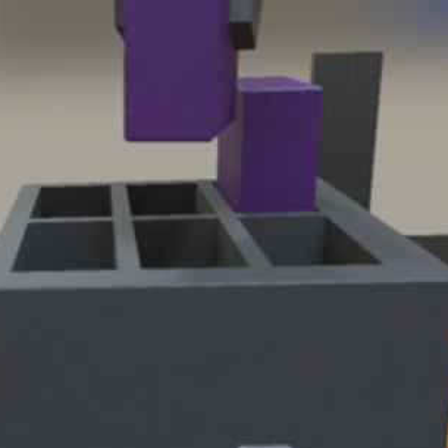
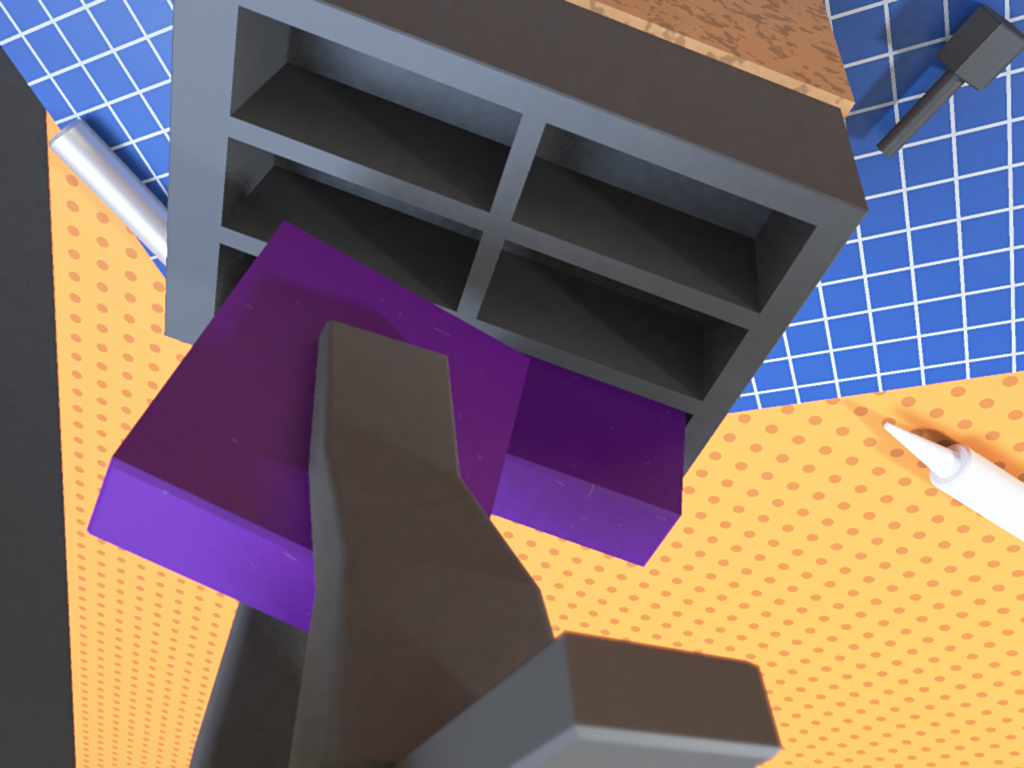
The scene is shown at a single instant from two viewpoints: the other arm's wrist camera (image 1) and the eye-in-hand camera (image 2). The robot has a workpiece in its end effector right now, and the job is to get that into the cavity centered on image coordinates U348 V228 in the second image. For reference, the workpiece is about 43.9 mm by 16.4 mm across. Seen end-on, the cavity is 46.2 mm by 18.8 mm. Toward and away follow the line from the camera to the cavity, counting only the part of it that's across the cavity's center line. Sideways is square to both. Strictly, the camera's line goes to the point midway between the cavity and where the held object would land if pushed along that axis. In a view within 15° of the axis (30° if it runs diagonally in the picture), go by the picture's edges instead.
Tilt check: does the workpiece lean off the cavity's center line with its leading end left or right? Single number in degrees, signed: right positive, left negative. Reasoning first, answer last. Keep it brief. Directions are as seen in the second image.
Leading end at (392, 322)
50 mm back along its center line: (276, 570)
If it were straight, that would be at (272, 566)
The difference has a component of 5.7 px right
At about 8.39 px/mm, that's 5.7 / 8.39 = 0.7 mm
Its rear end leans asin(0.7 / 50) = 1° that way, so its leading end points left
Answer: -1
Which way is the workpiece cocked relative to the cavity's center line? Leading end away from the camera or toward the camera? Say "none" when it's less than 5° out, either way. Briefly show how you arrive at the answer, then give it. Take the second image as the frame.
If it were straight, the workpiece would be seen about 41° from end-on
It's seen about 41° from end-on
Its rear end leans 41 - 41 = 0°
Answer: none
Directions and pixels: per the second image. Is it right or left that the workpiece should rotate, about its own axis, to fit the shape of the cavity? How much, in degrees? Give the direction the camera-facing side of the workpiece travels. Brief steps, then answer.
Across its leading end, its midline runs from (273, 257) to (503, 383)
Matched to the cavity, that would run from (267, 278) to (513, 365)
So it's rolled about 13° right
Answer: 13° left
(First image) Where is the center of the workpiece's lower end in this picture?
(184, 131)
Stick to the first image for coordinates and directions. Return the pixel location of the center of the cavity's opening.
(184, 240)
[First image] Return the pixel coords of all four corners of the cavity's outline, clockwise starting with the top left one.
(131, 219), (218, 217), (250, 267), (140, 269)
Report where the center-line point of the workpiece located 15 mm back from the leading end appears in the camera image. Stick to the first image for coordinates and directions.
(186, 52)
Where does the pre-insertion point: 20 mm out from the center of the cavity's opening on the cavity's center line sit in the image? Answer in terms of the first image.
(185, 134)
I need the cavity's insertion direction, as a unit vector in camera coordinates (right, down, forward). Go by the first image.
[0.03, 0.93, 0.36]
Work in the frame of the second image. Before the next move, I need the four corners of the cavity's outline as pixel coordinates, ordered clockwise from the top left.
(228, 136), (483, 231), (456, 312), (220, 226)
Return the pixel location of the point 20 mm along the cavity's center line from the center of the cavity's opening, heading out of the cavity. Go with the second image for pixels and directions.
(307, 290)
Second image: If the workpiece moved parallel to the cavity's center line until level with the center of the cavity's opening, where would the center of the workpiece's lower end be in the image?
(422, 260)
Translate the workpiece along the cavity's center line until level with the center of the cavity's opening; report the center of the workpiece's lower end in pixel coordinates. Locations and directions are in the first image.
(182, 226)
